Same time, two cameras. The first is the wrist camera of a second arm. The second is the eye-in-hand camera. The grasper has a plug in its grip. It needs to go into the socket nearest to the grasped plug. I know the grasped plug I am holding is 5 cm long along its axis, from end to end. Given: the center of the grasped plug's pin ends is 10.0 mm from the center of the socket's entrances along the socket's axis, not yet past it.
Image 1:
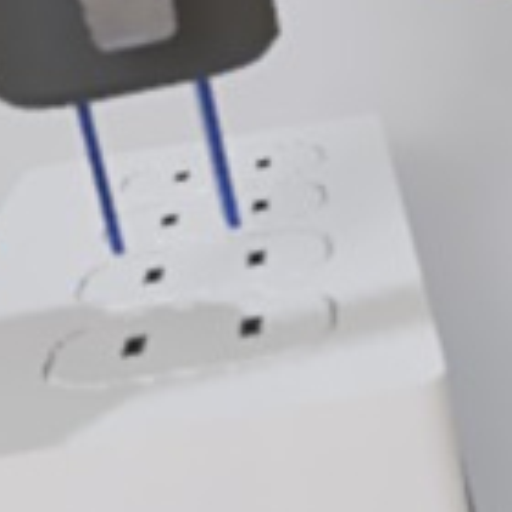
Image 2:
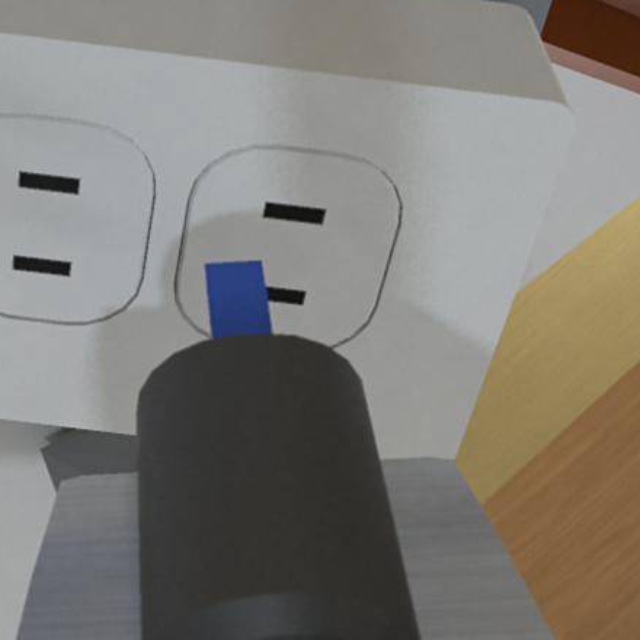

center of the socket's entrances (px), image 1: [192, 336]
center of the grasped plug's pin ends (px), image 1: [175, 235]
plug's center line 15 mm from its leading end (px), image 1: [144, 105]
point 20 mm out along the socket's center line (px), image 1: [155, 158]
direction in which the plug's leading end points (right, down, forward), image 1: [0.14, 0.91, 0.39]
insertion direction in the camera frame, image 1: [0.14, 0.94, 0.31]
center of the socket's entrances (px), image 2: [284, 255]
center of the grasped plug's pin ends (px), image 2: [234, 306]
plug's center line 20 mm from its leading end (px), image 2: [250, 444]
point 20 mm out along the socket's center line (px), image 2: [292, 374]
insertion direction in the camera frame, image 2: [0.06, -0.54, 0.84]
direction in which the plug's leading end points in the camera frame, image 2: [-0.01, -0.56, 0.83]
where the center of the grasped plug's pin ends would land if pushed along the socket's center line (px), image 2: [233, 250]
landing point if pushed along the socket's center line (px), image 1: [192, 320]

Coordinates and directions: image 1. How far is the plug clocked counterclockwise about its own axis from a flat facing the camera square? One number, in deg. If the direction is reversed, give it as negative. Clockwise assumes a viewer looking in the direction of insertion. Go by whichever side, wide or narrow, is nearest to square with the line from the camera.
3

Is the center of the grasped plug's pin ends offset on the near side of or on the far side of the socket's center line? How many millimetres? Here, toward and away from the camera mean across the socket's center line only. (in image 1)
6 mm to the far side

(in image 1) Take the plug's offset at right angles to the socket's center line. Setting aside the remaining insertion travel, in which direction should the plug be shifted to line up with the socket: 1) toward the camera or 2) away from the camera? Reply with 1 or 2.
1

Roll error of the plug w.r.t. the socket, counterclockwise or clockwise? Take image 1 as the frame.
counterclockwise

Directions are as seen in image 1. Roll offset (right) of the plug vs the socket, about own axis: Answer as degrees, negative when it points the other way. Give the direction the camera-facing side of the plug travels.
10

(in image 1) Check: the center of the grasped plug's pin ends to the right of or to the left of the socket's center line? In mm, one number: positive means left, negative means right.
0

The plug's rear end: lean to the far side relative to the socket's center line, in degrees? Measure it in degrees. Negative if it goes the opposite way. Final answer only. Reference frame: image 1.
-4

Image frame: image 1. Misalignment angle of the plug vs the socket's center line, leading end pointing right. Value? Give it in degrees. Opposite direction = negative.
1

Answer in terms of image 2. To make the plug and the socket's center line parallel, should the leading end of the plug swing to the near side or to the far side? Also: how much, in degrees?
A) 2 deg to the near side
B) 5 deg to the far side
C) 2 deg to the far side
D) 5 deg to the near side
C

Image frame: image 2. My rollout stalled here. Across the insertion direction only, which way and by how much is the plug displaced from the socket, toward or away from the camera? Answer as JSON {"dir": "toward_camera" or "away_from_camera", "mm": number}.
{"dir": "toward_camera", "mm": 1}
